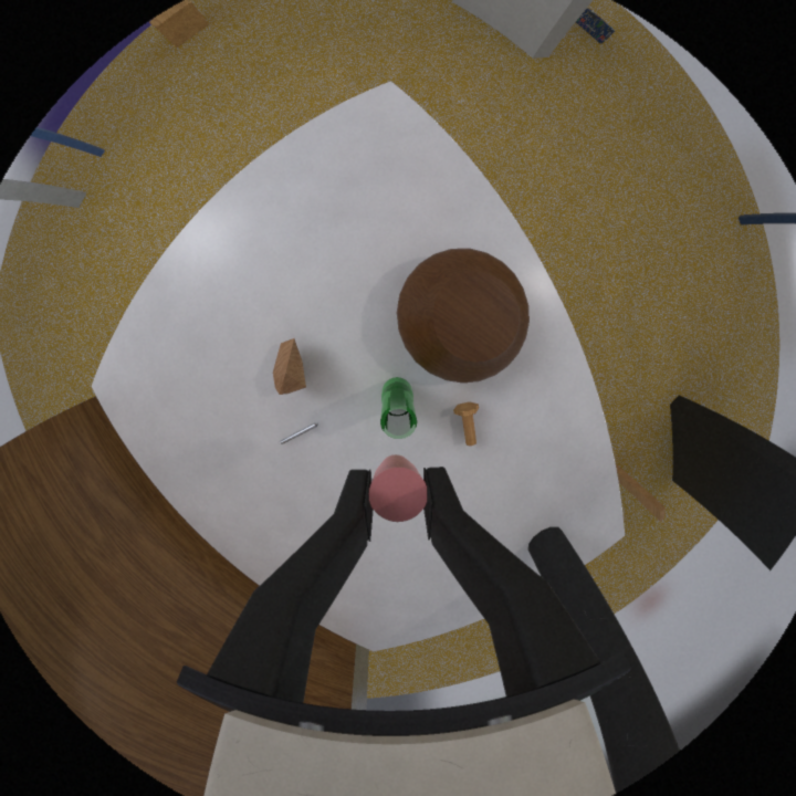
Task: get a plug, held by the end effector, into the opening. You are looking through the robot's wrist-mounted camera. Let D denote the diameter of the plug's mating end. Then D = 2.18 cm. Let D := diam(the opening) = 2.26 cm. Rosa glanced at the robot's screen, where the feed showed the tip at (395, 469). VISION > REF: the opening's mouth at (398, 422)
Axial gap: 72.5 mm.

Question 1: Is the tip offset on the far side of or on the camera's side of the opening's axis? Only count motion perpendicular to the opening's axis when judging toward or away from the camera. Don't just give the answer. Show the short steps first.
Tip at (395, 469), opening at (398, 422)
Gap along the axis ≈ 72.5 mm
Pushed straight in, it lands at (394, 419)
Its miss has a component of 3.2 px towards the camera
Scale that way ≈ 1.18 px/mm
Offset = 3.2 / 1.18 = 2.7 mm
Answer: camera's side
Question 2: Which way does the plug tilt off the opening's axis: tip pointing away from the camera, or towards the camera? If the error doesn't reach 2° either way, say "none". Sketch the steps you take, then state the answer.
Tip at (395, 469)
30 mm back along its center line: (397, 485)
If it were straight, that would be at (396, 504)
The difference has a component of 17.1 px towards the camera
At about 1.74 px/mm, that's 17.1 / 1.74 = 9.8 mm
Its rear end leans asin(9.8 / 30) = 19° that way, so its tip points away from the camera
Answer: away
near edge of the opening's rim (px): (398, 409)
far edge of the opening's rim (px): (399, 435)
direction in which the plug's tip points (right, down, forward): [-0.03, 0.02, 1.00]
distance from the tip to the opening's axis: 4.1 mm
